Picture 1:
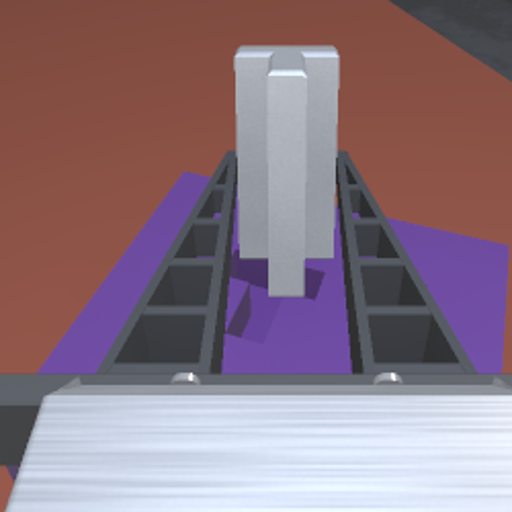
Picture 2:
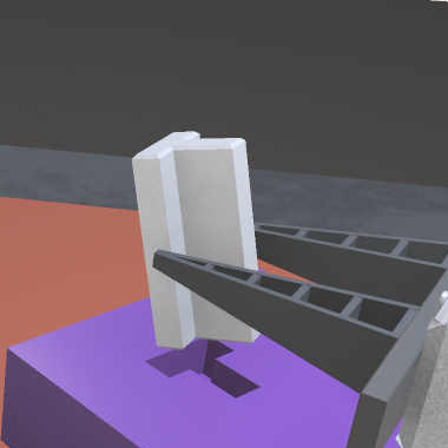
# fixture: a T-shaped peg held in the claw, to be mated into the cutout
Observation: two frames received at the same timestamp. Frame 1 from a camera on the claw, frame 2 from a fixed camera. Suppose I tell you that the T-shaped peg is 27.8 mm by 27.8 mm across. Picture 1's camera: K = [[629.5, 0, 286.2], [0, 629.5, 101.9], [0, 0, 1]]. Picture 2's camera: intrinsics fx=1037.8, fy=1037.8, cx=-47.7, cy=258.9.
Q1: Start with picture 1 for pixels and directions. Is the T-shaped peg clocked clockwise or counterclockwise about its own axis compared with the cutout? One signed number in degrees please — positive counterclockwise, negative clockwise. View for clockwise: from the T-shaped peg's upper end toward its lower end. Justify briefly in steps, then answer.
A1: Across its lower end, its midline runs from (242, 270) to (330, 270)
Matched to the cutout, that would run from (245, 262) to (329, 278)
So it's rolled about 19° counterclockwise
=> 19

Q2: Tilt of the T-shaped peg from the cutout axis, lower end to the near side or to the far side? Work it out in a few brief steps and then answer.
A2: If it were straight, the T-shaped peg would be seen about 41° from end-on
It's seen about 57° from end-on
Its upper end leans 57 - 41 = 16° to the far side, so its lower end points to the near side
=> Near side

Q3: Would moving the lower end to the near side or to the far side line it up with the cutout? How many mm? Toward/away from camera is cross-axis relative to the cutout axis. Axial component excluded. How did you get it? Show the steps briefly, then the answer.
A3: Picture 1: lower end at (286, 270), cutout at (262, 297)
Picture 2: lower end at (216, 335), cutout at (211, 369)
Let g be the gap along the axis, d the offset away from picture 1's camera, and s the offset to the right in picture 1
s ≈ 7.0 mm
In picture 1 it looks 7.1 mm out along the axis: 0.63 g + 0.78 d - 0.02 s = 7.1
In picture 2 it looks -0.5 mm across the axis (right is positive): -0.96 d + 0.29 s = -0.5
Solving: g = 8.2 mm, d = 2.6 mm
=> 2.6 mm to the near side

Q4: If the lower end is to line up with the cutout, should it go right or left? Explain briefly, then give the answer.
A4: Lower end at (286, 270), cutout at (262, 297)
Gap along the axis ≈ 8.3 mm
Pushed straight in, it lands at (286, 289)
Its miss has a component of 23.8 px right
Scale that way ≈ 3.4 px/mm
Offset = 23.8 / 3.4 = 7.0 mm
=> Left
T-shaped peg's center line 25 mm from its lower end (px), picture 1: (286, 192)
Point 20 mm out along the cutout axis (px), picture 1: (261, 249)
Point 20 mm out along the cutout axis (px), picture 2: (221, 314)
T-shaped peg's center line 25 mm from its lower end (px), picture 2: (208, 261)
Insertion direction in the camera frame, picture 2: [-0.04, 0.89, 0.46]
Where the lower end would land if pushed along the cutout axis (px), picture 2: (212, 357)

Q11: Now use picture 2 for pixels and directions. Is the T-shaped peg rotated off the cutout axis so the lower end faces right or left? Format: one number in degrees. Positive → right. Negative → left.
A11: 15
